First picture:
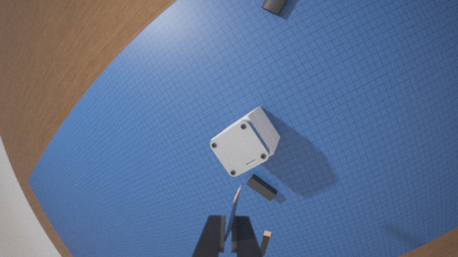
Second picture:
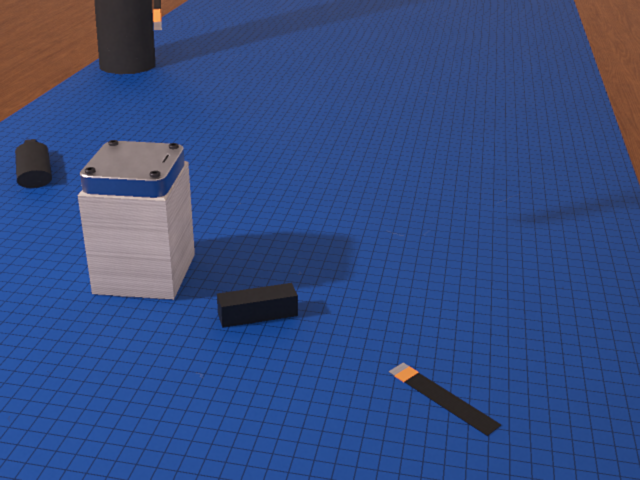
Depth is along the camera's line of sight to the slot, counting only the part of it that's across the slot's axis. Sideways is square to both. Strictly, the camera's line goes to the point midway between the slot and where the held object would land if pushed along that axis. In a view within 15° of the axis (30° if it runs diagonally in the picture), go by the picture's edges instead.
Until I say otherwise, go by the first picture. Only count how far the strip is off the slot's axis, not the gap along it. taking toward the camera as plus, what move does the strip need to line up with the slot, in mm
-9.1 mm
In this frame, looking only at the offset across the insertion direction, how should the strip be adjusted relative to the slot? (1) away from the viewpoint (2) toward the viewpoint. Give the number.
1
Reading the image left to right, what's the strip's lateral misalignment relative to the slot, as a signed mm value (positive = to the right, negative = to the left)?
+3.3 mm
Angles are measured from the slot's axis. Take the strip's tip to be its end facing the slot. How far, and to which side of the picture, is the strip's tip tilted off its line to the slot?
6° to the left
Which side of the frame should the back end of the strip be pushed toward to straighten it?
Left
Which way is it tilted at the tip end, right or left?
left
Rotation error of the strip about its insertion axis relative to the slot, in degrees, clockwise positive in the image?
-35
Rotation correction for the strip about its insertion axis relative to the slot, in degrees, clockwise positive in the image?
+35
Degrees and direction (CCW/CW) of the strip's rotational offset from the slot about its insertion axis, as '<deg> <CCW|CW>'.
35 CCW
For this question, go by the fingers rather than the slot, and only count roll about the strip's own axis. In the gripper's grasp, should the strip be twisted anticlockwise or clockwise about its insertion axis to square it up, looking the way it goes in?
Anticlockwise
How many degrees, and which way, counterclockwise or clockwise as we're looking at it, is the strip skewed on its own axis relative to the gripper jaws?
20 degrees clockwise
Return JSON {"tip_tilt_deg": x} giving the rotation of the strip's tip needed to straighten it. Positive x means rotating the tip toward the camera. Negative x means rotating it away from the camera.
{"tip_tilt_deg": 14}
